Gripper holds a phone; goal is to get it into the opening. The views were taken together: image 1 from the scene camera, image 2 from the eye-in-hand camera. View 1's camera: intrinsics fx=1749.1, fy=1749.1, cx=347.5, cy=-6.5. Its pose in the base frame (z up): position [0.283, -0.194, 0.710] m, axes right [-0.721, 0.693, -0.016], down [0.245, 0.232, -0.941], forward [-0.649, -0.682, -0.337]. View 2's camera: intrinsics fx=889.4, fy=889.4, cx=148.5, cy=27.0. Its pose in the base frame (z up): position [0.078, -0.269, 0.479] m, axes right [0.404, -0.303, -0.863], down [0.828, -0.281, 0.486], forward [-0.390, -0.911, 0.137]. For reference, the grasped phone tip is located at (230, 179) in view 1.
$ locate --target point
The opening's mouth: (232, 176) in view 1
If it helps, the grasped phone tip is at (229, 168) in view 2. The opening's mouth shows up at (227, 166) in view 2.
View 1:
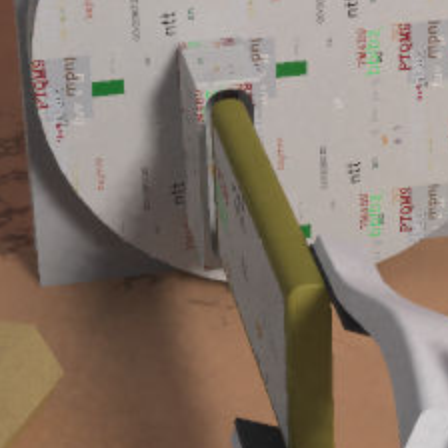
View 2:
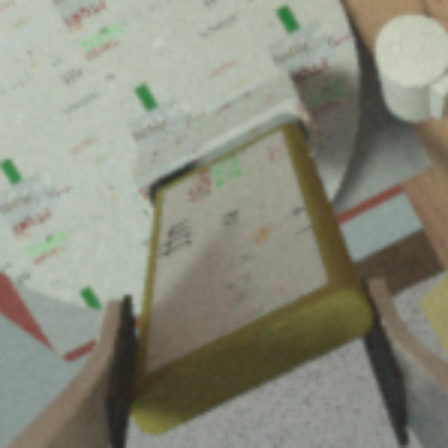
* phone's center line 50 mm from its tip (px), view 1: (266, 270)
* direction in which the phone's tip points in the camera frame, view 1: [-0.23, -0.32, 0.92]
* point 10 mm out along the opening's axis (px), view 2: (228, 178)
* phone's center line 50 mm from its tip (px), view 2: (237, 243)
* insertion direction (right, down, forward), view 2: [0.06, -0.18, 0.98]
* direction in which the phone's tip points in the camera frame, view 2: [0.06, -0.18, 0.98]
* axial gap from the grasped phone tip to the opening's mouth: 1.1 mm
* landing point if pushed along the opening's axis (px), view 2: (229, 167)
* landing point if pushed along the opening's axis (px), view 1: (229, 177)

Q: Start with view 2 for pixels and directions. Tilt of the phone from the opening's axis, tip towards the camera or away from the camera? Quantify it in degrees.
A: 0°

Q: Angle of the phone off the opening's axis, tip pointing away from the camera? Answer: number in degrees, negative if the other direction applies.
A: 0

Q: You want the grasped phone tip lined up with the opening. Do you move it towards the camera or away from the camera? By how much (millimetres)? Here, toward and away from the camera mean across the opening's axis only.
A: towards, 0.5 mm

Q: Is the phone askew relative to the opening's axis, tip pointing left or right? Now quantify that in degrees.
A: 0°

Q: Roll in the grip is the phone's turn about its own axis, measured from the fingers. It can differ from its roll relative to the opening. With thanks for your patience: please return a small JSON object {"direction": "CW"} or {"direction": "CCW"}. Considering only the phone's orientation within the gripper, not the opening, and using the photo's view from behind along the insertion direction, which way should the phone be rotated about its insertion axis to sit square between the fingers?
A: {"direction": "CW"}

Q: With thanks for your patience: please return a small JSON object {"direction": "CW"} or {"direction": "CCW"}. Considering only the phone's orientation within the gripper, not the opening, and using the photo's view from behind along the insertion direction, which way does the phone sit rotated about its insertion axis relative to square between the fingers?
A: {"direction": "CCW"}
